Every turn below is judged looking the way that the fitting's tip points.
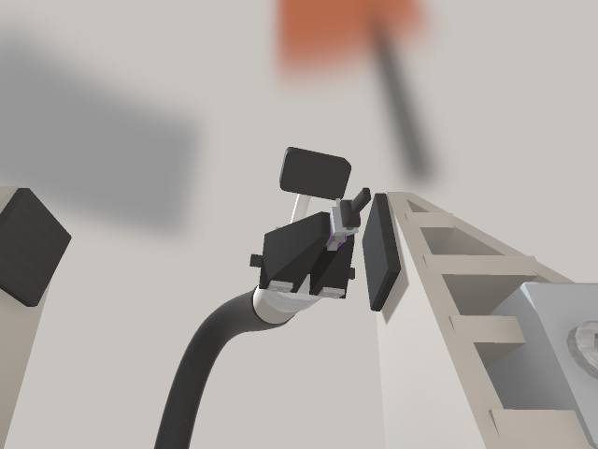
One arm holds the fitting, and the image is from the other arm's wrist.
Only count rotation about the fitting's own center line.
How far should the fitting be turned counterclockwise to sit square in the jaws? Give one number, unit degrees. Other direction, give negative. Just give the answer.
8
